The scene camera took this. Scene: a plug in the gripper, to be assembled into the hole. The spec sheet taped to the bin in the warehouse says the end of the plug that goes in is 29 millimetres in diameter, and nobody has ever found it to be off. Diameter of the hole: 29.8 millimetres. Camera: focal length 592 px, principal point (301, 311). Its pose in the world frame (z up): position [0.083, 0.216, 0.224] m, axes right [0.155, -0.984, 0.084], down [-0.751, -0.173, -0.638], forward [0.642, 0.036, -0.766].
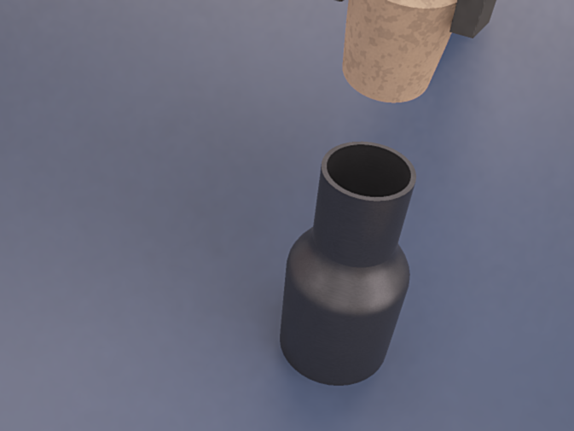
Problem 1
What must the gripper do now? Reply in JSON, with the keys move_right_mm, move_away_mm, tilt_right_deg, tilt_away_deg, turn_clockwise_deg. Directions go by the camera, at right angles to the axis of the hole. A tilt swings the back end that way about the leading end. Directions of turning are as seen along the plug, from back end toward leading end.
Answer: {"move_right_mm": 0.9, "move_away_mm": 1.2, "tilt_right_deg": -3, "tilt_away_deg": 10, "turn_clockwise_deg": 0}
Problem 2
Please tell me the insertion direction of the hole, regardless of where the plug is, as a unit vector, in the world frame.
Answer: [0.00, 0.00, -1.00]
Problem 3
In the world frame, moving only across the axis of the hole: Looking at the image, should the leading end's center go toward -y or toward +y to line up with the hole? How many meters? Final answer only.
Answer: 0.0010 m -y
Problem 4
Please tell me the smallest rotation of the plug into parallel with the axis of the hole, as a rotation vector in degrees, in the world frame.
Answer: [-2, 10, 0]
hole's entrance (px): (368, 169)
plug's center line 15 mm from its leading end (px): (397, 26)
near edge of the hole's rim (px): (363, 196)
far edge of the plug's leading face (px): (392, 44)
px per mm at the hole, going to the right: 2.9
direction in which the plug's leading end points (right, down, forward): [-0.09, 0.49, 0.87]
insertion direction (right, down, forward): [-0.08, 0.64, 0.77]
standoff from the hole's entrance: 0.0365 m
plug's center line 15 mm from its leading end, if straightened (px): (396, 20)
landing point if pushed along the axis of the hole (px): (365, 171)
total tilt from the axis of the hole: 11°
